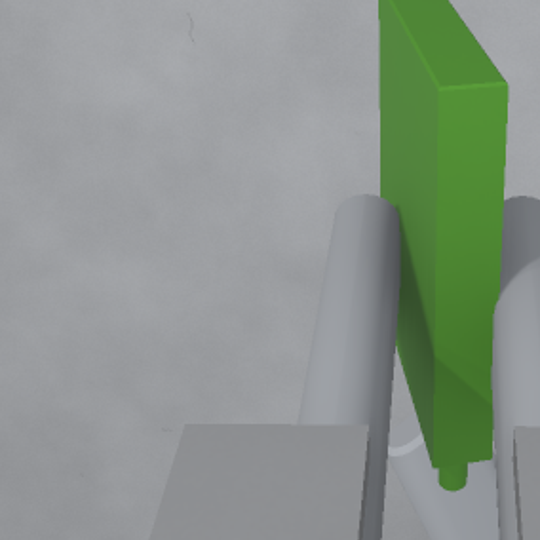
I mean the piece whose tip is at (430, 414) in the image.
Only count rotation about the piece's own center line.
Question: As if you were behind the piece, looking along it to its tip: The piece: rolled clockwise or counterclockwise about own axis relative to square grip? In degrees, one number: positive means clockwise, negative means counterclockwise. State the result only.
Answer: -13

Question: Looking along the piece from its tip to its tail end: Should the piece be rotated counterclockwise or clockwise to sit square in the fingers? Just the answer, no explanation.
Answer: counterclockwise
